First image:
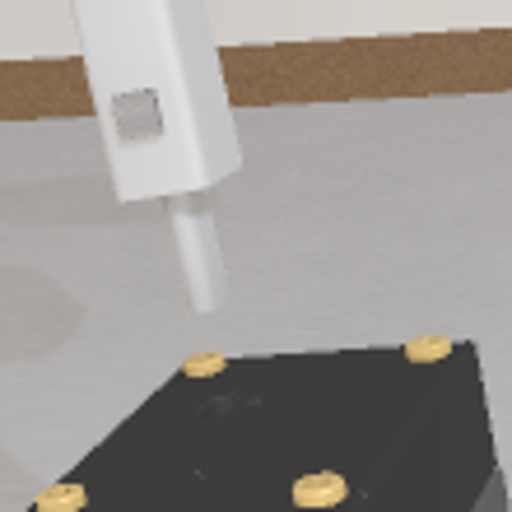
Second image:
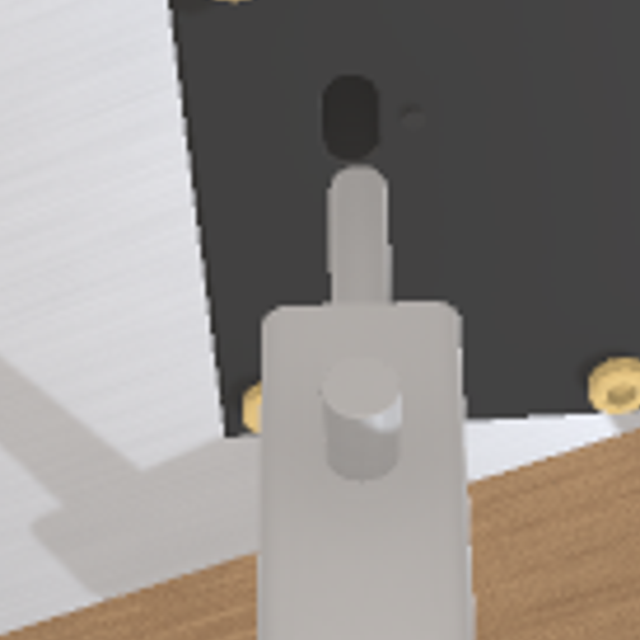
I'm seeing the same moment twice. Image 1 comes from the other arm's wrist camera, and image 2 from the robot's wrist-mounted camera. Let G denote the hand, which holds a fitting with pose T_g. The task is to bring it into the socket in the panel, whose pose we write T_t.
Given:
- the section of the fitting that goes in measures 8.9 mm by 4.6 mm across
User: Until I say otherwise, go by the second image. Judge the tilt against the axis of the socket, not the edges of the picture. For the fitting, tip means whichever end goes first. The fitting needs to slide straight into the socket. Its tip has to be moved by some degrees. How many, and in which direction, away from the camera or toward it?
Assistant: 2 degrees, toward the camera.
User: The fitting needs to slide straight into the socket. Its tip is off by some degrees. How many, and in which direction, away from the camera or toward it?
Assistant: 2 degrees, away from the camera.
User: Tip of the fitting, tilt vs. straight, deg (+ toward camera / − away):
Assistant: -2°
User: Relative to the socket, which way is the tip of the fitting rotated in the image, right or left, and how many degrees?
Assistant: Right, 2 degrees
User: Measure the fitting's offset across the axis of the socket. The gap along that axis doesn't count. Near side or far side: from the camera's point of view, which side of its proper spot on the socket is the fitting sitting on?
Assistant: Near side
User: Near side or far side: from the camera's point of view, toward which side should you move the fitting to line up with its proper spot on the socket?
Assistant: Far side
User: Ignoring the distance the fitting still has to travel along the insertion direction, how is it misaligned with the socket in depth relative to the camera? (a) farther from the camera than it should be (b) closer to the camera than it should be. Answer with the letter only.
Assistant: b
